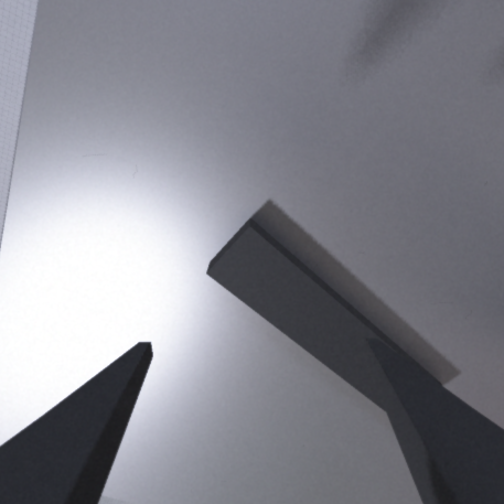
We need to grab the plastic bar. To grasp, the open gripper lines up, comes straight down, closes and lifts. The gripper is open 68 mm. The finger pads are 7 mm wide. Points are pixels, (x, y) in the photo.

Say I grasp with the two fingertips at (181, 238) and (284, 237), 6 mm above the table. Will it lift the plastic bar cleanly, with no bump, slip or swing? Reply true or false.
false
